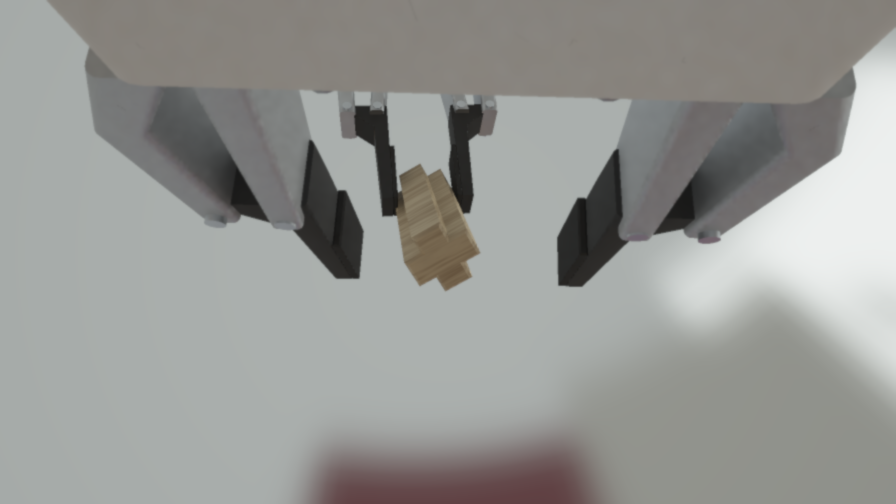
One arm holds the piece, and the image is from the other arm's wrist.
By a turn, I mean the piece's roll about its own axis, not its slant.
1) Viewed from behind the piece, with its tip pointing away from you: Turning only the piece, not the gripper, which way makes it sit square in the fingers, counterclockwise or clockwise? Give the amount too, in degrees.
Counterclockwise, 29°
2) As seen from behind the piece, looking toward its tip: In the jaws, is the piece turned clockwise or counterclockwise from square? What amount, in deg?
Clockwise, 29°
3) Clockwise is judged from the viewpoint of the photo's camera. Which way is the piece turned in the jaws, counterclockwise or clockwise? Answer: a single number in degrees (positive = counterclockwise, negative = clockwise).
29
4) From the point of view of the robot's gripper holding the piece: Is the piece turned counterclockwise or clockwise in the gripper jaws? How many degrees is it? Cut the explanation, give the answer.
Clockwise, 29°
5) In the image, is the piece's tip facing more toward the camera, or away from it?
Toward
